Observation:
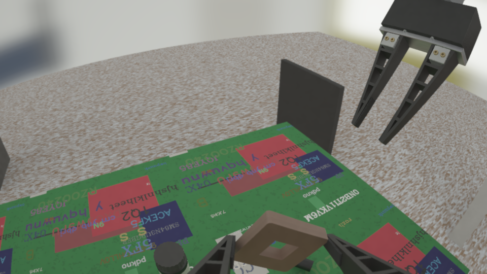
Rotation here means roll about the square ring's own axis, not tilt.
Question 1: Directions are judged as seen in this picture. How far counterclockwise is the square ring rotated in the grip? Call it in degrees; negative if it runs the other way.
-29.5
